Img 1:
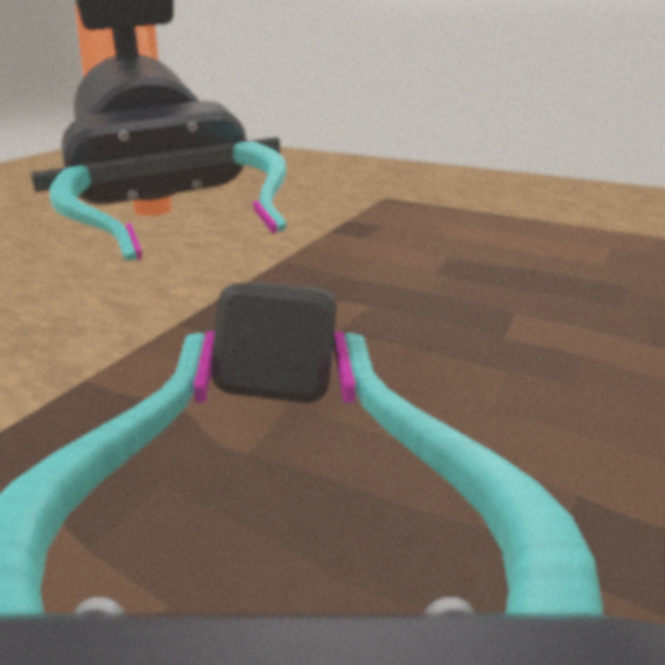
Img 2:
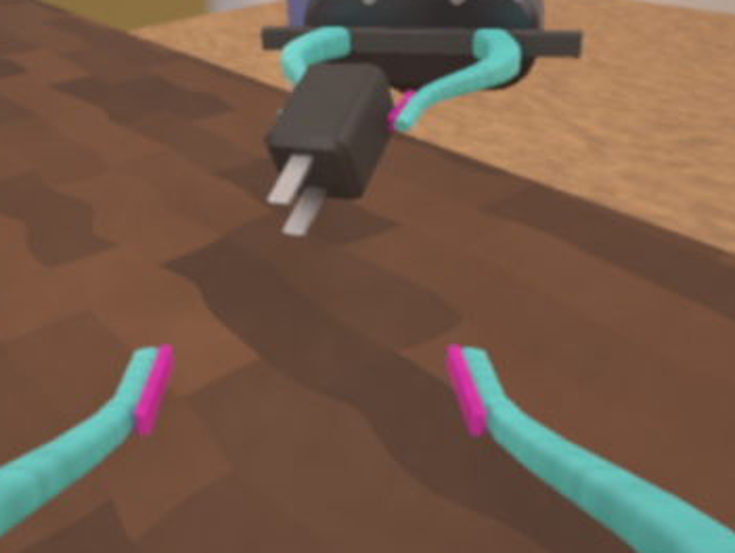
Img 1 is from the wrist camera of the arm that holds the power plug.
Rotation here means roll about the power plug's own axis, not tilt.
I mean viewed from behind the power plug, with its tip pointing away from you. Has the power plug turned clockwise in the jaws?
Yes
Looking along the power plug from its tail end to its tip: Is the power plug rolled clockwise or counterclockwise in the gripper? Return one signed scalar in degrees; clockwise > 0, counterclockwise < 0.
6
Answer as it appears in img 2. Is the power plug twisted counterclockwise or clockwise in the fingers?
Counterclockwise
